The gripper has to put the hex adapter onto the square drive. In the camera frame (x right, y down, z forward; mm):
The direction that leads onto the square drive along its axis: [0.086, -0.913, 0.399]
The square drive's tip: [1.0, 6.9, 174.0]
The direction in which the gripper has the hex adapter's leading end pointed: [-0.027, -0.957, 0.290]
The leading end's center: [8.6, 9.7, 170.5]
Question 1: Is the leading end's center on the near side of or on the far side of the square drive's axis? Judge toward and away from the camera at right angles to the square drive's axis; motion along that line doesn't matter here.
near side
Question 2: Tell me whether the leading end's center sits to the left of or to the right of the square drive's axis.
right
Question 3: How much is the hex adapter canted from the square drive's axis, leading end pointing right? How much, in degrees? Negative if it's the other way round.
-6
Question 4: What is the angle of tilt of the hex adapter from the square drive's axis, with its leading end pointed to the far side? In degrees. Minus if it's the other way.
-7
